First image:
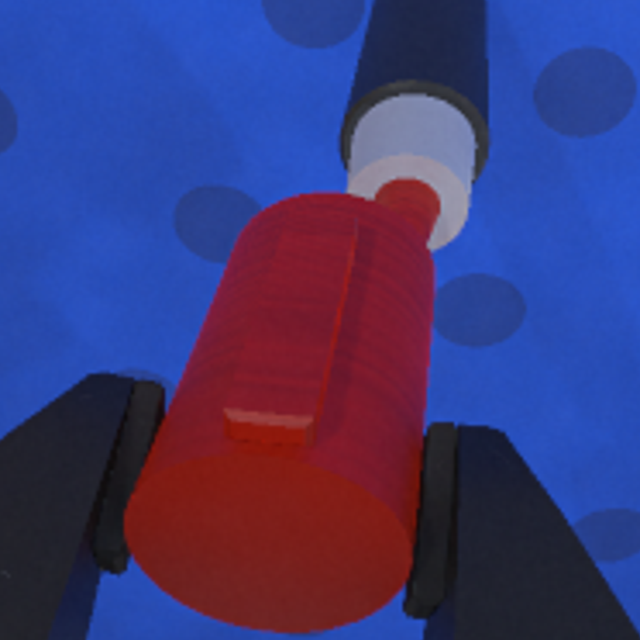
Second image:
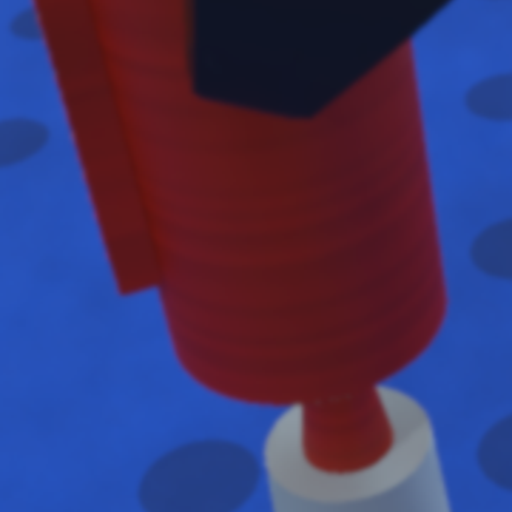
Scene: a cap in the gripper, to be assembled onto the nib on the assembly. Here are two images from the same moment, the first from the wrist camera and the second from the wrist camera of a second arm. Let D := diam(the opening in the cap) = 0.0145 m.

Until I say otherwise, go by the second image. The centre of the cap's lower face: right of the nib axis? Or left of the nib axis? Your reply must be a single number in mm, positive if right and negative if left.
-0.8
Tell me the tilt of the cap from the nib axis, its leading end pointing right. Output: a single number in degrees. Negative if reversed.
0
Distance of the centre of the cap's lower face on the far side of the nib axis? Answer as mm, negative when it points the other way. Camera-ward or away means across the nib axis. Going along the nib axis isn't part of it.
-5.6
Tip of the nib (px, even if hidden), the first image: (401, 251)
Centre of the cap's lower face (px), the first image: (332, 273)
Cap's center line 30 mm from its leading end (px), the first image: (279, 495)
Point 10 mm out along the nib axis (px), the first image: (393, 308)
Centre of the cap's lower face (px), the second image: (311, 315)
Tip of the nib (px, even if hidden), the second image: (329, 346)
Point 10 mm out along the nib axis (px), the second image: (306, 231)
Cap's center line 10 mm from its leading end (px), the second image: (285, 187)
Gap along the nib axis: 7.4 mm
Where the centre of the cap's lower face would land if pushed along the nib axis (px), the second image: (328, 401)
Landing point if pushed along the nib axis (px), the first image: (342, 233)
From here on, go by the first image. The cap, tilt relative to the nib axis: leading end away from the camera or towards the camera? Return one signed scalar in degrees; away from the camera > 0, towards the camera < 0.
0
